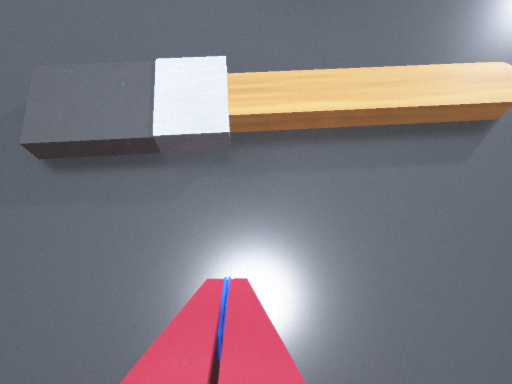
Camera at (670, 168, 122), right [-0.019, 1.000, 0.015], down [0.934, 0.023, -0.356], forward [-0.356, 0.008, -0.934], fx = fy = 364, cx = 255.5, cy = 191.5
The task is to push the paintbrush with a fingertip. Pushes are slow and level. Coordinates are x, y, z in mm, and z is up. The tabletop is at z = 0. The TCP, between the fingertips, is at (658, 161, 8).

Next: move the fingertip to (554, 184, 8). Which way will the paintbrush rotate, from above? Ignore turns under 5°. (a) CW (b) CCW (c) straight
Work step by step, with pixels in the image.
The push goes from (227, 287) to (297, 28).
In the image, it goes mostly up.
The center of mass is at (247, 102).
The push's line passes right of the center of mass.
Pushing up, right of the center of mass, turns it counterclockwise.
Answer: b

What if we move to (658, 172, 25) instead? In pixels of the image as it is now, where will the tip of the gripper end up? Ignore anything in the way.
(266, 281)

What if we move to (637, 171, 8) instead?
(263, 224)
